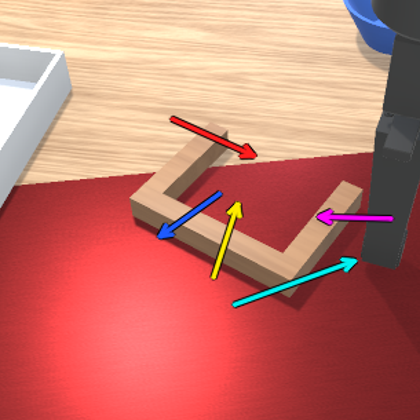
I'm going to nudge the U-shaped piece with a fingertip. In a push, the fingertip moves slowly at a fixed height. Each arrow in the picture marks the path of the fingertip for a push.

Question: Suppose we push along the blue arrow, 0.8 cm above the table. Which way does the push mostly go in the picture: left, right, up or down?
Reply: left

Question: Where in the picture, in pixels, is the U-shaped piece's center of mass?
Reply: (236, 214)

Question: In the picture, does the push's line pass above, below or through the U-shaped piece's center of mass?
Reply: Above it

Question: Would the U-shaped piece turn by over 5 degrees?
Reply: Yes.
